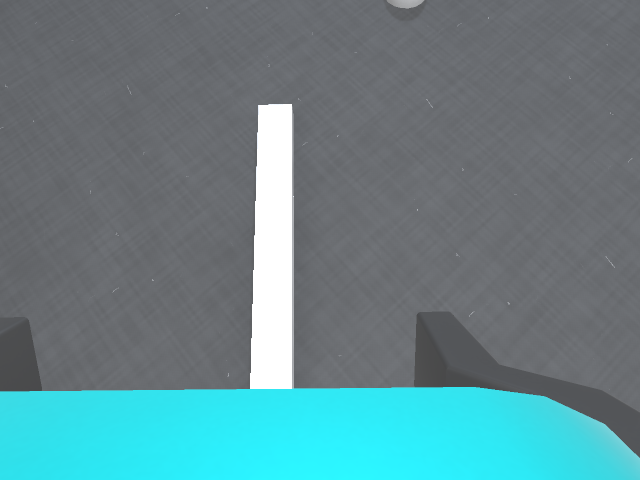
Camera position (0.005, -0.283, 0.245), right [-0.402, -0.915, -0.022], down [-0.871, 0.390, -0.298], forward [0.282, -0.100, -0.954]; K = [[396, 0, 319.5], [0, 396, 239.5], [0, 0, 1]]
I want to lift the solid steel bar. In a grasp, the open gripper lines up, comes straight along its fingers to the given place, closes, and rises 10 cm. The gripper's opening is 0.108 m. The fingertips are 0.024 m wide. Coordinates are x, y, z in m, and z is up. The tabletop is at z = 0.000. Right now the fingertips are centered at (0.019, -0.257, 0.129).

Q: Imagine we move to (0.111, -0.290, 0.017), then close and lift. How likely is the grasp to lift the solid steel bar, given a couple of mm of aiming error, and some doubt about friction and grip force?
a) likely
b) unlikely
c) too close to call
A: c

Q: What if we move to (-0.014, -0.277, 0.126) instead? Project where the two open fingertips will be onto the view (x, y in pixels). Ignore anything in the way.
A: (143, 441) and (540, 439)

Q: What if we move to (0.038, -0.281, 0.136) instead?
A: (90, 257) and (465, 251)

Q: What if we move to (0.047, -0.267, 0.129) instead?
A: (50, 256) and (402, 251)

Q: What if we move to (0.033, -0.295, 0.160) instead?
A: (94, 229) and (565, 221)

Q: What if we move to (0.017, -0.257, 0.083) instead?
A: (120, 364) and (394, 361)
